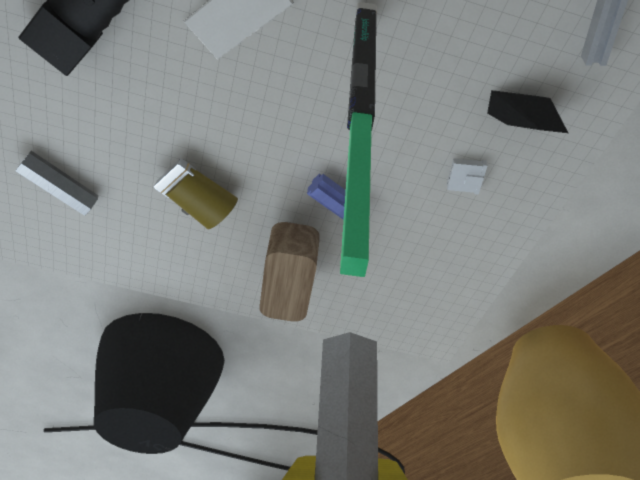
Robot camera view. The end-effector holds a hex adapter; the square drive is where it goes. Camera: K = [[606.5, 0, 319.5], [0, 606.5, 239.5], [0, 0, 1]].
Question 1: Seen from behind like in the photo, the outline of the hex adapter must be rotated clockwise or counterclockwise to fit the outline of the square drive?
clockwise
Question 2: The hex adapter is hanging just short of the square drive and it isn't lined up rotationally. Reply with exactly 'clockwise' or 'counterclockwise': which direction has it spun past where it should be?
counterclockwise
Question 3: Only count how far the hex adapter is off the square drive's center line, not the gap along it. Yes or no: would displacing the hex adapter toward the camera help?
Yes
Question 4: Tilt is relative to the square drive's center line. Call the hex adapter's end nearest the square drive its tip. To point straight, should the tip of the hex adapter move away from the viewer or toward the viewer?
away
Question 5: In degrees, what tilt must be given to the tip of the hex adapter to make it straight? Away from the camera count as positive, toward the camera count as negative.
+7°
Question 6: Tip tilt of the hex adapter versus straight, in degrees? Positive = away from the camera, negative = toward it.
-7°
